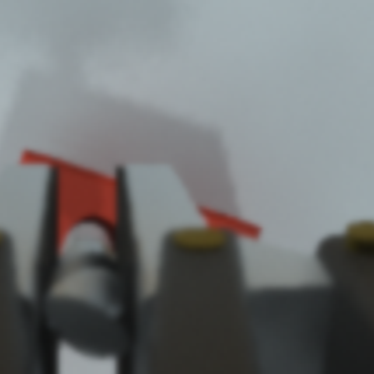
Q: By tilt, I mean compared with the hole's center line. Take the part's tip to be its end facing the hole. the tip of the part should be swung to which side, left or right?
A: right
